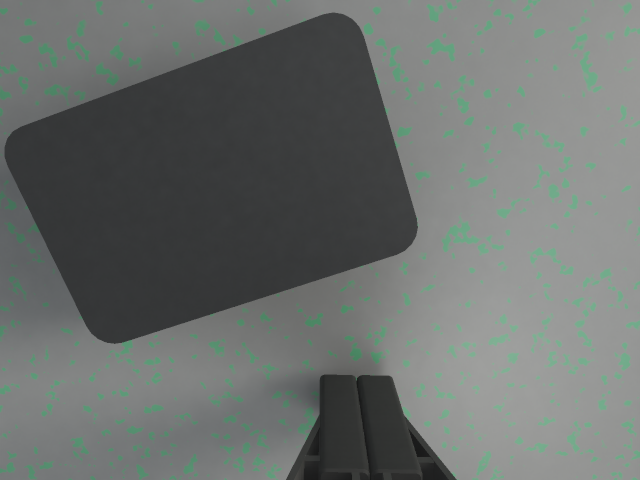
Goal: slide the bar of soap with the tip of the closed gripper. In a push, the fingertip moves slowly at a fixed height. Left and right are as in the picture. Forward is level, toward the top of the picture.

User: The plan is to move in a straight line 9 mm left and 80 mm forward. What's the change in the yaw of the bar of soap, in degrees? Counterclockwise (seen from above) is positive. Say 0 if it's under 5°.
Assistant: 41

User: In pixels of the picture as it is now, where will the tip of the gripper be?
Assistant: (327, 138)

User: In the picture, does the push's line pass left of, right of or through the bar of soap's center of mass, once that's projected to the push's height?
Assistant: Right of it
